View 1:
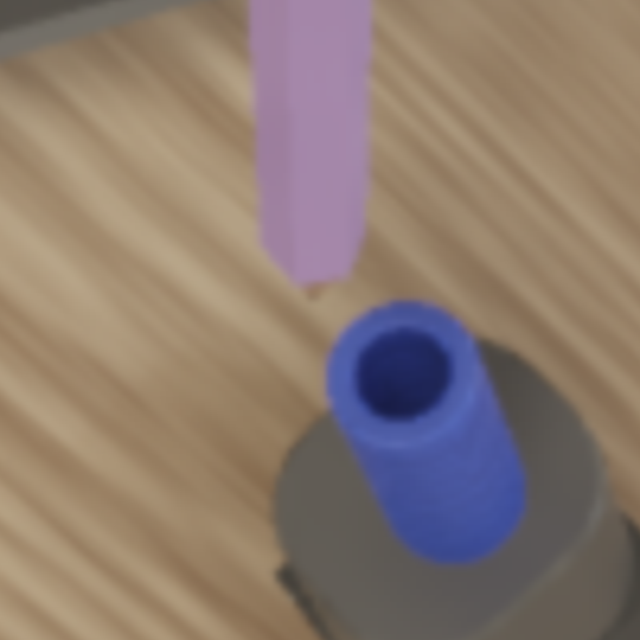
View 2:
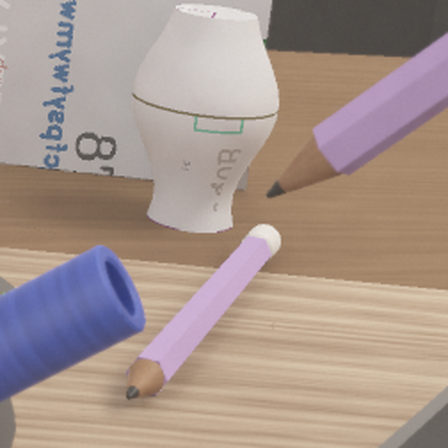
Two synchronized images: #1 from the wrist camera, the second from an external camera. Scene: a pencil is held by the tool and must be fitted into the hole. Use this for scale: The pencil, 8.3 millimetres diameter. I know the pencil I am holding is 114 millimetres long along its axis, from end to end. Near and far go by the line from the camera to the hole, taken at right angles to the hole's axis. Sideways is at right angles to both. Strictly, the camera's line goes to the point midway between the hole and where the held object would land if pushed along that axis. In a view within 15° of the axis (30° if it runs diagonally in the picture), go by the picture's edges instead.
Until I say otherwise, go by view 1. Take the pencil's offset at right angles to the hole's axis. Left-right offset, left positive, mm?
4.0 mm
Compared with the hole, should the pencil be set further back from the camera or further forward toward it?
Further back
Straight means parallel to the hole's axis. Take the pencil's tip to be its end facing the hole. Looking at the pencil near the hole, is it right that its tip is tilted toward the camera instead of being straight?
No
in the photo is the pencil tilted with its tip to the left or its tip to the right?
left
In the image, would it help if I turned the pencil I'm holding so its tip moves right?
Yes
